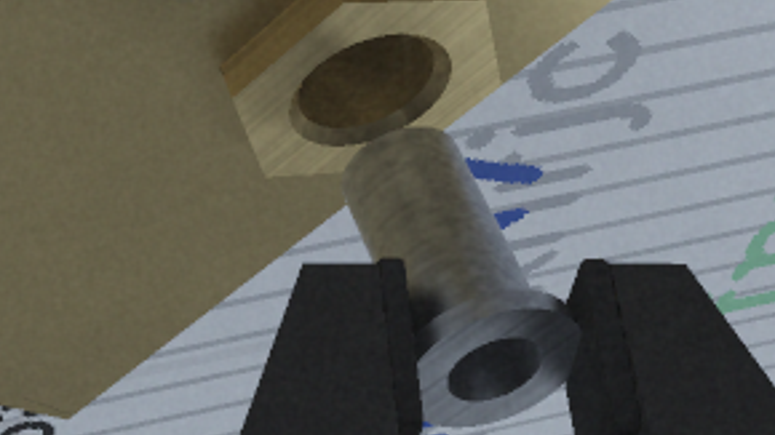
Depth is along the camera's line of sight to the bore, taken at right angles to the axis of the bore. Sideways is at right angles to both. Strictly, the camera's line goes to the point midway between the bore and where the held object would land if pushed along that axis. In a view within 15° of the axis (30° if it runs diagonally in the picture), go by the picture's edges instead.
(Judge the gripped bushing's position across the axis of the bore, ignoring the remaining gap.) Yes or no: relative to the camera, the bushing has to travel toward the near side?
Yes
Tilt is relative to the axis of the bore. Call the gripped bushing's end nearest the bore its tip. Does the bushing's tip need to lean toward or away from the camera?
It needs to lean toward the camera.
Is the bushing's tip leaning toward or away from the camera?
It's leaning away from the camera.
